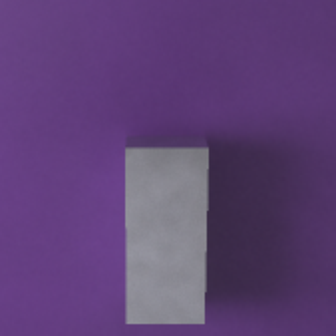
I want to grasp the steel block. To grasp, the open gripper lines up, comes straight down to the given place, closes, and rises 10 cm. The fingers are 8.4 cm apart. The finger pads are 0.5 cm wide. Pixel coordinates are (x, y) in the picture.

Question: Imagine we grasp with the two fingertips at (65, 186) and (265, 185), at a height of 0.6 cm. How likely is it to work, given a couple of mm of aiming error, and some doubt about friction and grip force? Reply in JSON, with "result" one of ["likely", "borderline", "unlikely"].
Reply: {"result": "likely"}
